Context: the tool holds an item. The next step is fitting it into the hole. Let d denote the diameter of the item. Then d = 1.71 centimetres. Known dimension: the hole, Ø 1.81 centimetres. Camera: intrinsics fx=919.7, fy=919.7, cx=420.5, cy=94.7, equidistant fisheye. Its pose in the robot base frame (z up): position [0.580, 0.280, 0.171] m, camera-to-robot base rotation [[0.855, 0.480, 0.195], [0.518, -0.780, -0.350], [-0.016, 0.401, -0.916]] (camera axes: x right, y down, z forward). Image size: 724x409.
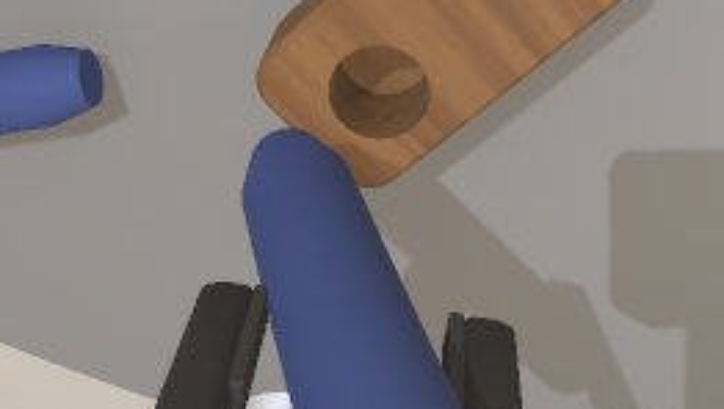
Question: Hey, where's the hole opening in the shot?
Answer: (379, 93)

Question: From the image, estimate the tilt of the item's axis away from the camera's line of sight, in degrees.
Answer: 30

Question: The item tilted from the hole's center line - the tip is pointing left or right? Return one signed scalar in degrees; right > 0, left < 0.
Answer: -17

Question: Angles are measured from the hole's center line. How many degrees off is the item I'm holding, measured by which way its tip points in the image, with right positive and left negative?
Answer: -17°

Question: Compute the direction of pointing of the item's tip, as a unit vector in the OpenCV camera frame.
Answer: [-0.28, -0.41, 0.87]

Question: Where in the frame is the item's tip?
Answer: (287, 161)

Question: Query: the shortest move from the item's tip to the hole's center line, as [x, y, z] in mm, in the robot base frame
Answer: [10.1, 9.0, 0.0]

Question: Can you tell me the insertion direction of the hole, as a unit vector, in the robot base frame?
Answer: [0.00, 0.00, -1.00]

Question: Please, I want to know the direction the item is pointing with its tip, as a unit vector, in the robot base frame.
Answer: [-0.27, -0.13, -0.95]

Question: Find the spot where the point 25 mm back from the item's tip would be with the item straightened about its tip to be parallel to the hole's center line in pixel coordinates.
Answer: (260, 247)

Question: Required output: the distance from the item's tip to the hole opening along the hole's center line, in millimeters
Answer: 22

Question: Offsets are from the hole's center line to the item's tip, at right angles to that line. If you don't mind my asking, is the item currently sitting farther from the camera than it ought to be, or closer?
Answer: farther

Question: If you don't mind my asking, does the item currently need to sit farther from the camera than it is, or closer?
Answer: closer

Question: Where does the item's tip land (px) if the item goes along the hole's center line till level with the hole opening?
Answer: (305, 105)

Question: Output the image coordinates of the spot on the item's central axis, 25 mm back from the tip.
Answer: (317, 248)

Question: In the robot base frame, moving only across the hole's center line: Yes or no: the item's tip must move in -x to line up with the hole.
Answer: No

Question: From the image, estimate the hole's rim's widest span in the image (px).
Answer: 102

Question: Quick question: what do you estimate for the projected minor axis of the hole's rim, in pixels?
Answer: 93

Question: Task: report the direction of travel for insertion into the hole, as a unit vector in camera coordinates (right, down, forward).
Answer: [0.02, -0.40, 0.92]
